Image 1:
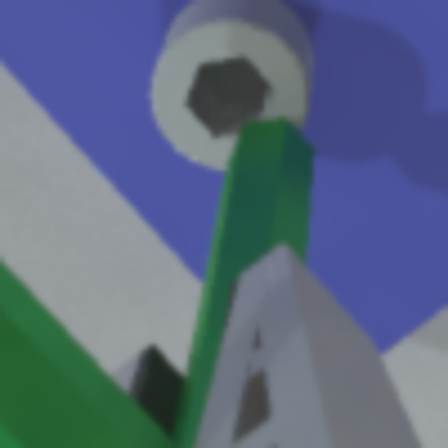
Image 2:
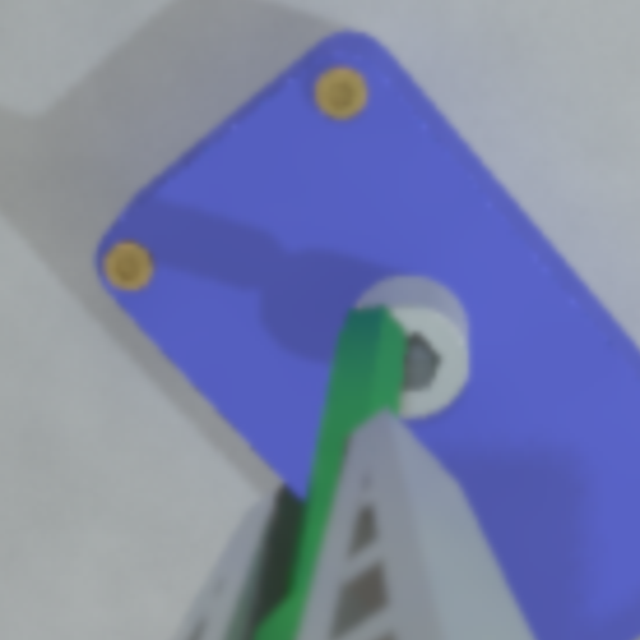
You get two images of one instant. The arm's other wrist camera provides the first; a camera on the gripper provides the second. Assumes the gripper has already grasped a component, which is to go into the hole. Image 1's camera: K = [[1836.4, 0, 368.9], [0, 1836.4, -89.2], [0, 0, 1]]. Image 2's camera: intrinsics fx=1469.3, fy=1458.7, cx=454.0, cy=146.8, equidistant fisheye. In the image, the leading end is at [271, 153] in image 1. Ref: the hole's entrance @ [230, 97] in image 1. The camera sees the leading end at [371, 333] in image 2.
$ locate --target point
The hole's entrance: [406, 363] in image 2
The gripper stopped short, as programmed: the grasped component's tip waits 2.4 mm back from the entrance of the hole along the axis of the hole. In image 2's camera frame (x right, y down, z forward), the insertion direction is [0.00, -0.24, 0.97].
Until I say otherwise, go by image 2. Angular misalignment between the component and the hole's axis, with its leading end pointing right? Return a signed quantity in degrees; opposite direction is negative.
0
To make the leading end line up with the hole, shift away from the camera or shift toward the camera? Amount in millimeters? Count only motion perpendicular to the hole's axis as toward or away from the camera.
Away, 4.6 mm
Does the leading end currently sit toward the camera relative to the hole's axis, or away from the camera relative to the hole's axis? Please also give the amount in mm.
Toward, 4.6 mm
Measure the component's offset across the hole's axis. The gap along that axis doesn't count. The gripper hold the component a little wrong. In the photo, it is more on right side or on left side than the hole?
Left side
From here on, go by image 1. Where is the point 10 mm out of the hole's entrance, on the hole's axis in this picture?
[222, 133]
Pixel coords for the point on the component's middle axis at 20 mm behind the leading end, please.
[260, 237]
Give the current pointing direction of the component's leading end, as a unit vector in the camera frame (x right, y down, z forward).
[0.00, -0.24, 0.97]
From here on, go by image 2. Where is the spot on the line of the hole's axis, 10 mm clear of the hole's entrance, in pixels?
[404, 394]
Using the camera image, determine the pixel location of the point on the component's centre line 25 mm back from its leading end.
[359, 415]
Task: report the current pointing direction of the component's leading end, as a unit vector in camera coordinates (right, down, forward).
[0.00, -0.24, 0.97]
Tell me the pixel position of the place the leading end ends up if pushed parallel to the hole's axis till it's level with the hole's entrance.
[372, 326]
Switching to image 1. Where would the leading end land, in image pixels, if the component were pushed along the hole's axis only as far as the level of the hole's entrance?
[272, 145]
